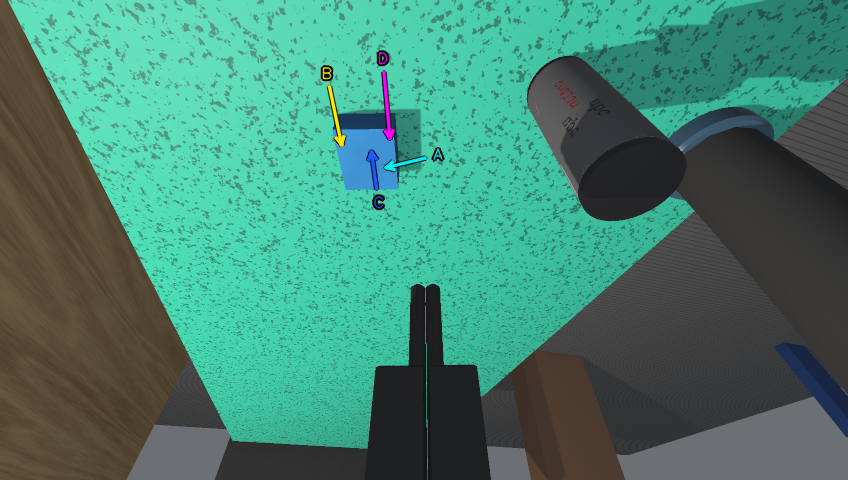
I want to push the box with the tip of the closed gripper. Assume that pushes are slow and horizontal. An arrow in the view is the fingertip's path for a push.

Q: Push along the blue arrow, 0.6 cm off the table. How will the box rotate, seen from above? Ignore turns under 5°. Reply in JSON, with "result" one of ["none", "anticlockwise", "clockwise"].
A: {"result": "none"}
